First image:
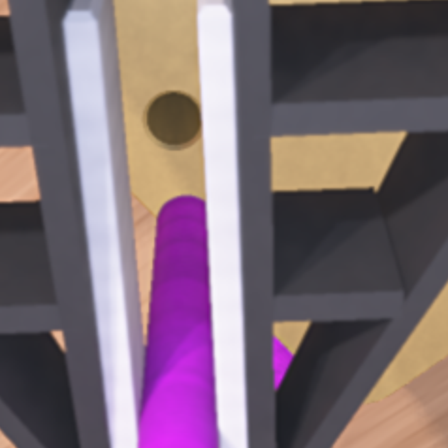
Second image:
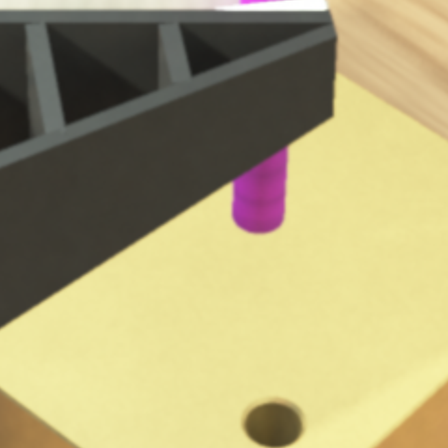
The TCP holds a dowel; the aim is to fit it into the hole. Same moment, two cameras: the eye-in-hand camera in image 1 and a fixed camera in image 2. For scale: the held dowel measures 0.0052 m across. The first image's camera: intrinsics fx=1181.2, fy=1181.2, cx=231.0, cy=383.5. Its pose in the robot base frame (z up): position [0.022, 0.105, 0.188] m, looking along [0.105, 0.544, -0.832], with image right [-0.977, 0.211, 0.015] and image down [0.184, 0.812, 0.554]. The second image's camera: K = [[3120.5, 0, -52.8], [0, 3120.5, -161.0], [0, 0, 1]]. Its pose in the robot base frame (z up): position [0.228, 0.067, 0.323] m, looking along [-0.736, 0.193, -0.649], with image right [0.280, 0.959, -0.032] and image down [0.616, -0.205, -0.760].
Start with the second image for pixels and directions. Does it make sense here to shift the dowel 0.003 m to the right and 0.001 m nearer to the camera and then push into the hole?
Yes. It's already straight, so go ahead.
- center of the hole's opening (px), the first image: [174, 120]
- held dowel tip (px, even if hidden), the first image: [186, 219]
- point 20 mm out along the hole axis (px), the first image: [168, 199]
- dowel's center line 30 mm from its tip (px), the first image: [179, 421]
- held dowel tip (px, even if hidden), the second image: [258, 218]
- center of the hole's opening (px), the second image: [273, 422]
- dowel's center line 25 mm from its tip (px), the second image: [266, 35]
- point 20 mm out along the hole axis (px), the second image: [280, 294]
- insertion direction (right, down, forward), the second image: [0.03, 0.76, 0.65]
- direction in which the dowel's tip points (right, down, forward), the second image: [0.03, 0.76, 0.65]
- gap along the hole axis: 0.029 m
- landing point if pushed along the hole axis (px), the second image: [248, 409]
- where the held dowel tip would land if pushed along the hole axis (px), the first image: [191, 99]
